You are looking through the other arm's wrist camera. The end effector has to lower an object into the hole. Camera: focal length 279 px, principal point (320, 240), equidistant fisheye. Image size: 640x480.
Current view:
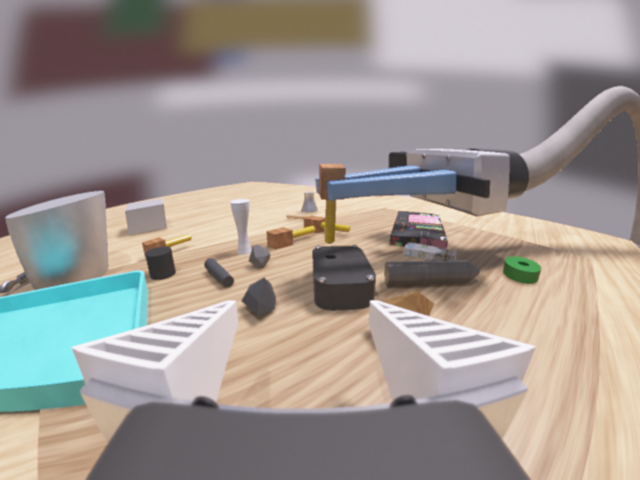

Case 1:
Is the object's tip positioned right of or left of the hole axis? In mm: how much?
1 mm left
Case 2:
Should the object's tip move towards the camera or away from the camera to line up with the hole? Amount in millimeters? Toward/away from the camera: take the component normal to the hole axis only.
7 mm towards
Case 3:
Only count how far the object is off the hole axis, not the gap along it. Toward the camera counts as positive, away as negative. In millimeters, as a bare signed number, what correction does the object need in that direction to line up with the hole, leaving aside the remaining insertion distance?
7
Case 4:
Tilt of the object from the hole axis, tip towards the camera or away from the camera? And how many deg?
5 deg away
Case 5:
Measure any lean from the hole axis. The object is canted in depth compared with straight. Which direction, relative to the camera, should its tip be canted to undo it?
Toward the camera
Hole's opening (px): (330, 256)
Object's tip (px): (329, 242)
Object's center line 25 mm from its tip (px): (330, 212)
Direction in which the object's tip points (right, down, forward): [-0.02, 0.92, 0.40]
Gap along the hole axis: 9 mm
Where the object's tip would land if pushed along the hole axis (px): (329, 253)
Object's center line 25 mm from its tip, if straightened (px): (329, 211)
